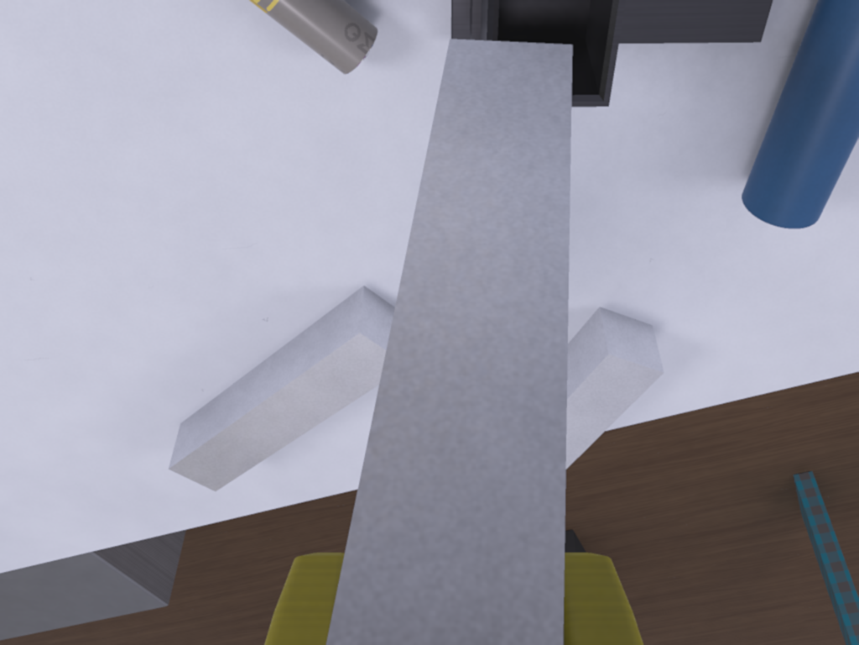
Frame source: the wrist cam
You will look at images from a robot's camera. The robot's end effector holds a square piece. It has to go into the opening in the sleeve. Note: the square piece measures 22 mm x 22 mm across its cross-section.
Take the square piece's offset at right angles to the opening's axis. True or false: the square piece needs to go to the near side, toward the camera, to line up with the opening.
False
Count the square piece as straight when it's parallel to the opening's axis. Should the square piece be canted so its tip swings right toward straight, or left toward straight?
Left
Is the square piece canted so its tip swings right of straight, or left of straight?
Right
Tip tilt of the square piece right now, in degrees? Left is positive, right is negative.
-7°
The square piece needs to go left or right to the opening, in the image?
Right
